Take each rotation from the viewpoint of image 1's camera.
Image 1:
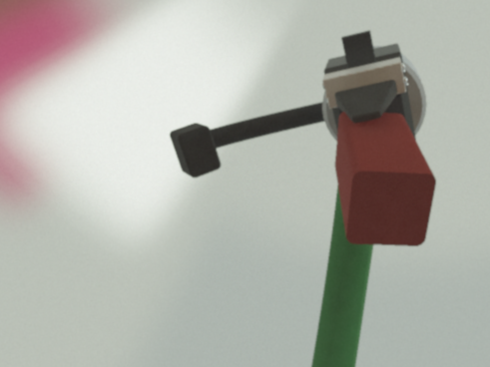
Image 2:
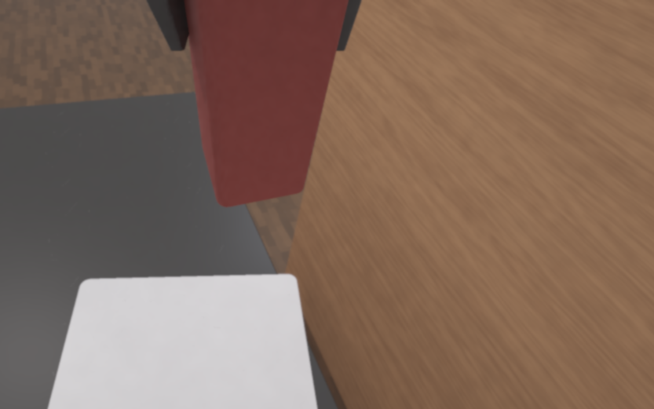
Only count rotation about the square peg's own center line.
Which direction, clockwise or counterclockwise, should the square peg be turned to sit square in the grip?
counterclockwise
